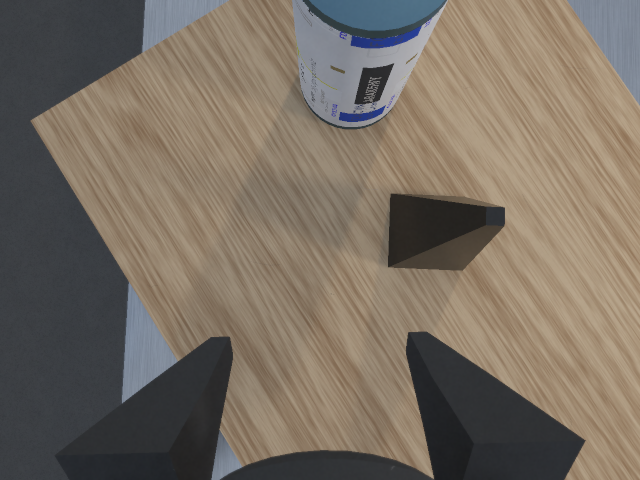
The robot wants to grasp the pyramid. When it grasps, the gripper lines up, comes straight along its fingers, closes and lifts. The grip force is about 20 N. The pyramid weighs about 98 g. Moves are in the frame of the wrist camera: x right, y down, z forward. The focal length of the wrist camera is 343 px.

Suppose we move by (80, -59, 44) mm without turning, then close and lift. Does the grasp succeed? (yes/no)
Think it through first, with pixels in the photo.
Open fingertips: (404, 208) and (536, 205)
Their height above the table: 67 mm
Way in: clear.
The fingers overlap it by 32 mm from their tips.
Width at the pads: 22 mm
Once gripped, the pads press on it about 15° from head-on.
Weight: about 98 g
Center of mass: (440, 228)
The pads can hold that.
Answer: yes

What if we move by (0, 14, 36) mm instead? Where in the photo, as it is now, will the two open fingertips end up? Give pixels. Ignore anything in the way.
(250, 352) and (388, 348)

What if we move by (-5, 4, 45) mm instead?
(243, 328) and (375, 324)
